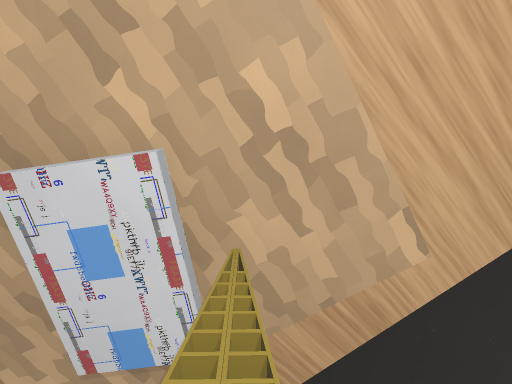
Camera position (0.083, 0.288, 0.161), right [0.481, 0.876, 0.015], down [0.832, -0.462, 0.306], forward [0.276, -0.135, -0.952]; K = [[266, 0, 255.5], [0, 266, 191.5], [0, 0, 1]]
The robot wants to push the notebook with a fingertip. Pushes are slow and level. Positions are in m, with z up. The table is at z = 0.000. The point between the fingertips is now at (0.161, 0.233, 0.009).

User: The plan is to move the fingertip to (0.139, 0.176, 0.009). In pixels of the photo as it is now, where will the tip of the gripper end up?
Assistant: (144, 270)

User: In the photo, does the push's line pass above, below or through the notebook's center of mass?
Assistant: Through it

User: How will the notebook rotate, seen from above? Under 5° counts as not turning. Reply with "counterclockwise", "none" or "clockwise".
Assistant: none

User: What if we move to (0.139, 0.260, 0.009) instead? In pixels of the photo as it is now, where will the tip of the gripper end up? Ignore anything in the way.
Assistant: (256, 212)

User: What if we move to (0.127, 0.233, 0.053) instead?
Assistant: (194, 253)
